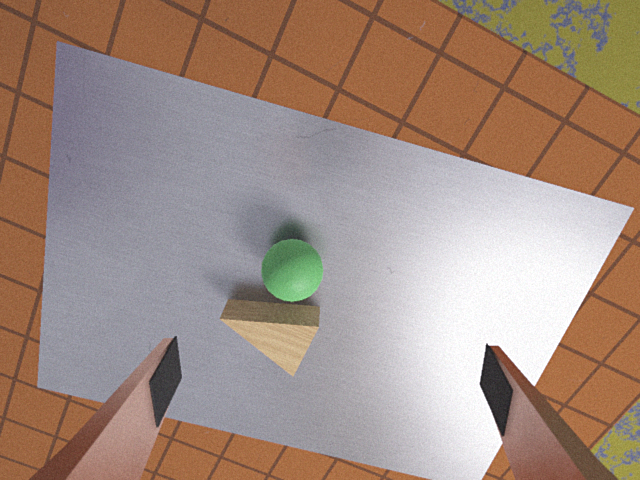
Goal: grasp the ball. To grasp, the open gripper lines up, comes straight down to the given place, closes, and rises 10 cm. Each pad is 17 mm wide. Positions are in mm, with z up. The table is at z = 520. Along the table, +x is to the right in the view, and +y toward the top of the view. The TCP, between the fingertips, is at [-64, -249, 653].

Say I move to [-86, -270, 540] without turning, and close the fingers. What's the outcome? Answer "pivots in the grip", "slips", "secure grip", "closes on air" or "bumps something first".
secure grip
